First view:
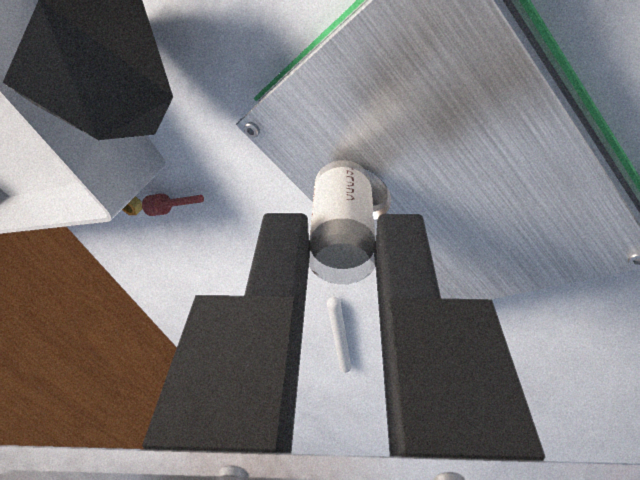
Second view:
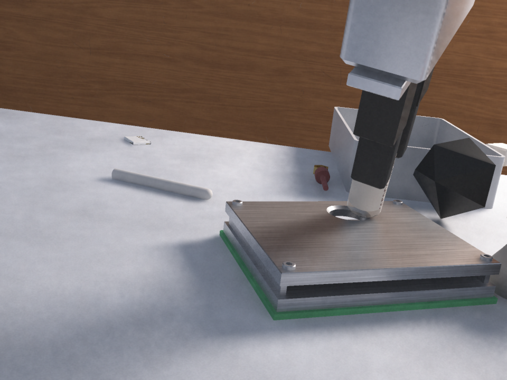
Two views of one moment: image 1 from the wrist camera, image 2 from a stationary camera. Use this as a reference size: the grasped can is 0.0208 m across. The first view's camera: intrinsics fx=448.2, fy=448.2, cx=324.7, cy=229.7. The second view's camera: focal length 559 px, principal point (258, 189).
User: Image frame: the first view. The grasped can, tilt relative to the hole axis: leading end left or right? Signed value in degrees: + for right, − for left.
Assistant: -15
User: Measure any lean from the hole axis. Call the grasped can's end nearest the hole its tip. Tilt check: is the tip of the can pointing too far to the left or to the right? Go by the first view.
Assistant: left
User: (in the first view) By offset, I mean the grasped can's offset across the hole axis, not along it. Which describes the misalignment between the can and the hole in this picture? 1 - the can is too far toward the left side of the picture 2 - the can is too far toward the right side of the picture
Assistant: 1
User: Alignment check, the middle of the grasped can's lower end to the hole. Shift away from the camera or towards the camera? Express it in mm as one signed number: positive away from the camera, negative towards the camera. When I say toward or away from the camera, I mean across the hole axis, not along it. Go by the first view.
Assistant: 5.3
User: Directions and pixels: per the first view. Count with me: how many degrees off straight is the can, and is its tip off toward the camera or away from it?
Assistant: 15 degrees, away from the camera.
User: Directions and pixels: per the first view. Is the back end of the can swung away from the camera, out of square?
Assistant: No
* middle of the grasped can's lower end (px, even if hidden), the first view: (342, 181)
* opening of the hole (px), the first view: (357, 194)
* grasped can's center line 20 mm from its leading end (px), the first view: (342, 213)
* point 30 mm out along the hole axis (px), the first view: (329, 248)
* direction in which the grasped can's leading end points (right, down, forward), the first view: [0.04, -0.63, 0.78]
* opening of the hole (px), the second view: (348, 212)
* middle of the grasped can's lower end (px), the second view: (363, 208)
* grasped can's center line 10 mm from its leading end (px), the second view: (366, 196)
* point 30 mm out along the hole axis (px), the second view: (356, 165)
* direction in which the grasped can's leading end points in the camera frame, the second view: [-0.07, 0.78, 0.62]
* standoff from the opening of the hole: 3.2 mm
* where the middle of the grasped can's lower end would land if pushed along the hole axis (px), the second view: (362, 213)
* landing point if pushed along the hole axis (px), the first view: (345, 176)
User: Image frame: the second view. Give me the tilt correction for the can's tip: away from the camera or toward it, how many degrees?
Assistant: Toward the camera, 21°
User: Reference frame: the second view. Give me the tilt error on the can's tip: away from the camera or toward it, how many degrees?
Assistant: Away from the camera, 21°
